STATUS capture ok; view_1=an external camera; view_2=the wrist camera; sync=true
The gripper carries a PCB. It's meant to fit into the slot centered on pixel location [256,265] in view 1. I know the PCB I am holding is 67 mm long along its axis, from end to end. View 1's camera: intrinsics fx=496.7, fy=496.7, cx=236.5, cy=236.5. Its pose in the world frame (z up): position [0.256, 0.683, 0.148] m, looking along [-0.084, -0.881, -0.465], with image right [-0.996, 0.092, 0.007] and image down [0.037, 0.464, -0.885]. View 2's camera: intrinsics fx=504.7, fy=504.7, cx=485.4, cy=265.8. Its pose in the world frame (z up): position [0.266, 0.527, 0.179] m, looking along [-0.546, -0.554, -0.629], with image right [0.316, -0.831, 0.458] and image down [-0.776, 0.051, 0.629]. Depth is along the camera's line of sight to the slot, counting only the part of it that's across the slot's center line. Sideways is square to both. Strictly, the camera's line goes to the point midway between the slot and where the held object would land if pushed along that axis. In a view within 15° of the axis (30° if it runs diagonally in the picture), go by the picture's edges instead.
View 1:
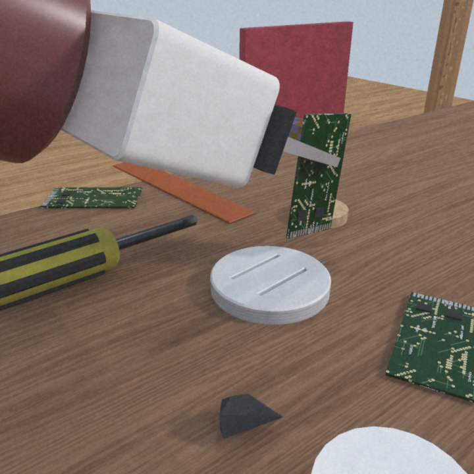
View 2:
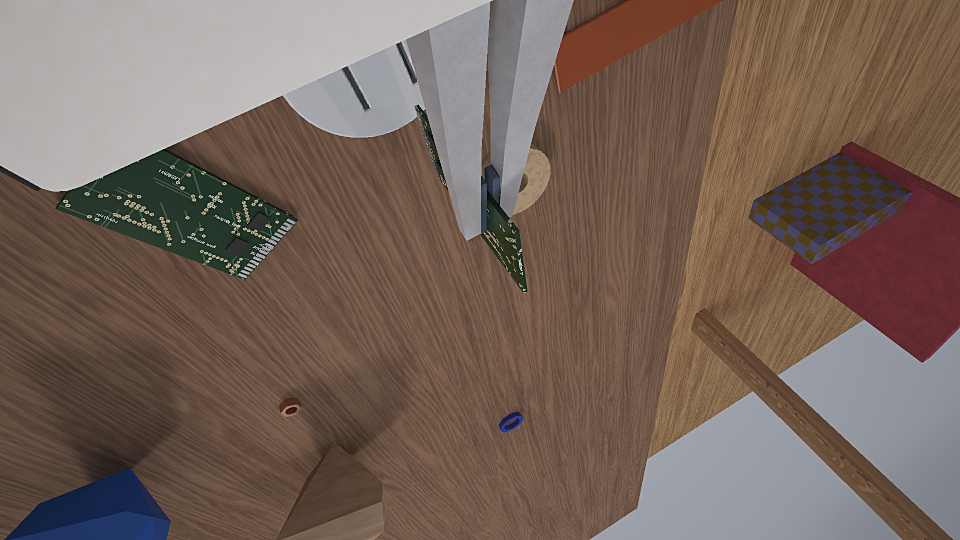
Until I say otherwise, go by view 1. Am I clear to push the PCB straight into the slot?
No. Swing the PCB's back end 5° to the left and 6° nearer to the camera, pivoting on its leading end. Twist it 4° anticlockwise, as seen from its back end. Shift the PCB 28.3 mm to the left and 22.7 mm nearer to the camera. Then slide it straight in.
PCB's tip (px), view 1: [309, 233]
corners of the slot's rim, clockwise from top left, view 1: [230, 277], [277, 254], [279, 255], [233, 278]
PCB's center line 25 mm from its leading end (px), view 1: [315, 191]
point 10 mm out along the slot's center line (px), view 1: [256, 249]
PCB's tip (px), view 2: [427, 142]
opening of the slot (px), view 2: [396, 37]
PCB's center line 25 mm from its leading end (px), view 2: [458, 182]
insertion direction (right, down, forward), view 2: [-0.46, -0.63, 0.63]
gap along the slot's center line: 10.1 mm
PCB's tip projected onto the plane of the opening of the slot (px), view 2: [417, 130]
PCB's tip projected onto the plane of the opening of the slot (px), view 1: [307, 248]
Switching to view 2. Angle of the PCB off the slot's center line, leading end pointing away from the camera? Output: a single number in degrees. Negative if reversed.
-8
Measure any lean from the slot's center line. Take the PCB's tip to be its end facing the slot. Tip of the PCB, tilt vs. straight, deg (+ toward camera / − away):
8°
